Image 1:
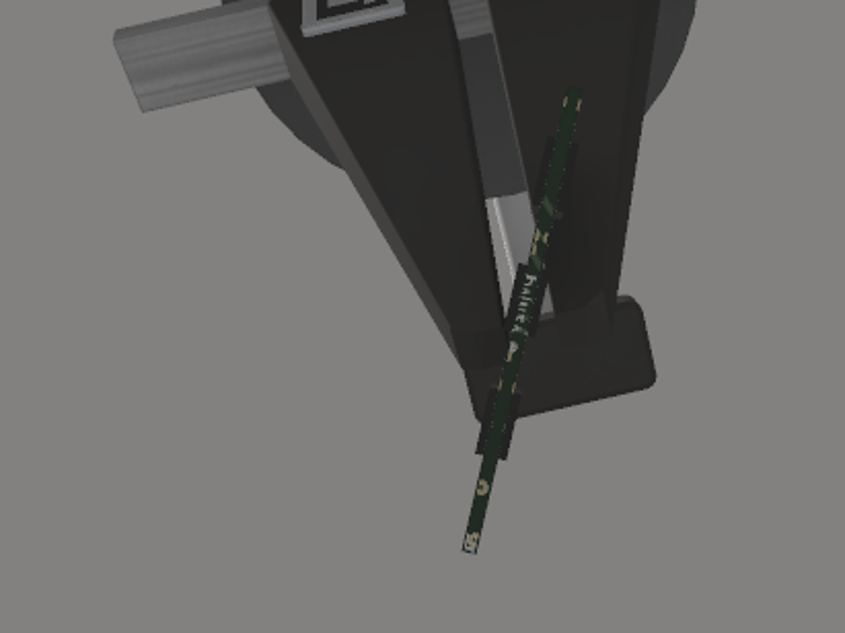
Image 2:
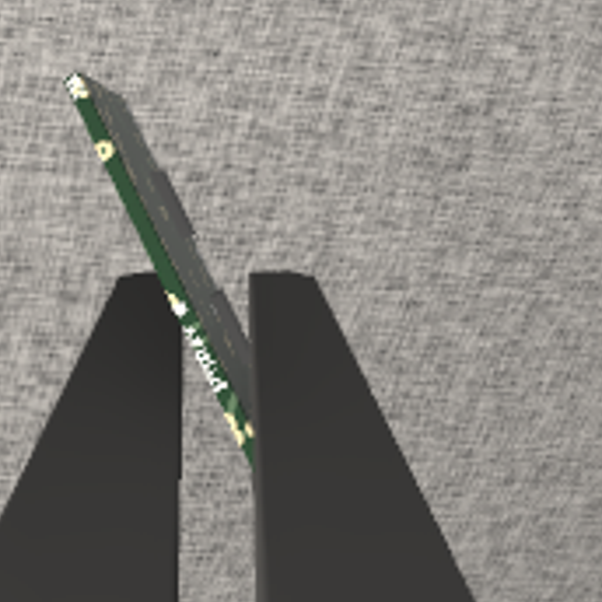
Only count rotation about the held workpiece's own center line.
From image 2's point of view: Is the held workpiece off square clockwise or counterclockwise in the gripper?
counterclockwise
